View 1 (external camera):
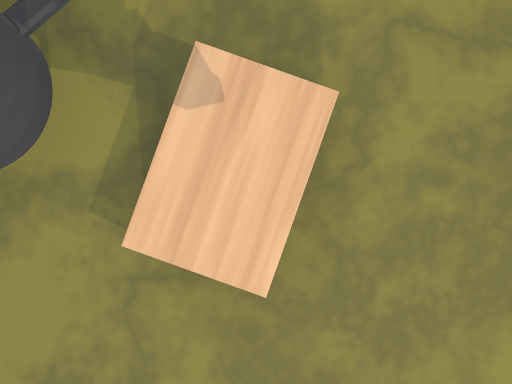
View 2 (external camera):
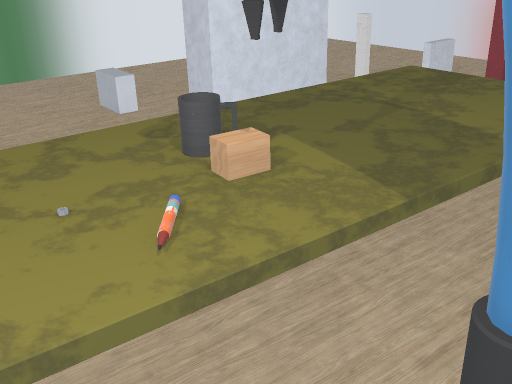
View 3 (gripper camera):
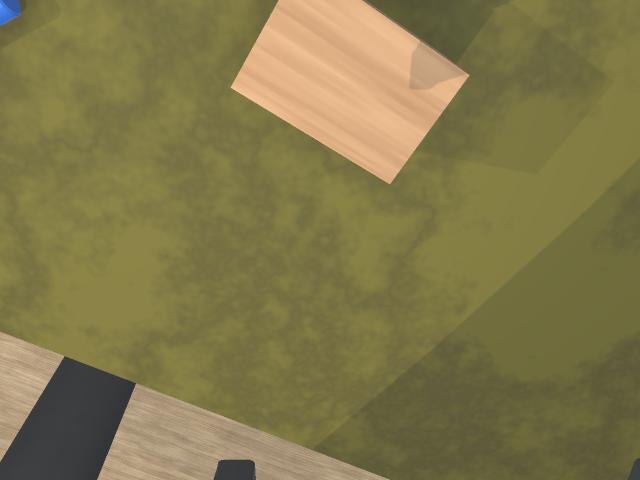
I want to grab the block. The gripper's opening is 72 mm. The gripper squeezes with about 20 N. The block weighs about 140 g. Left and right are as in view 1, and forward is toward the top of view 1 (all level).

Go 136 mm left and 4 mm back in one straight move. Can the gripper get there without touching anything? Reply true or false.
true
